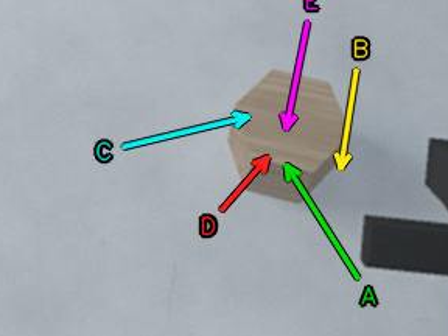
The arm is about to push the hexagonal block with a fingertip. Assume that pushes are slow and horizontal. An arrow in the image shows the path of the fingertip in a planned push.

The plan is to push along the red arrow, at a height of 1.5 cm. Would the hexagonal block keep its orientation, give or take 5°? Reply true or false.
true
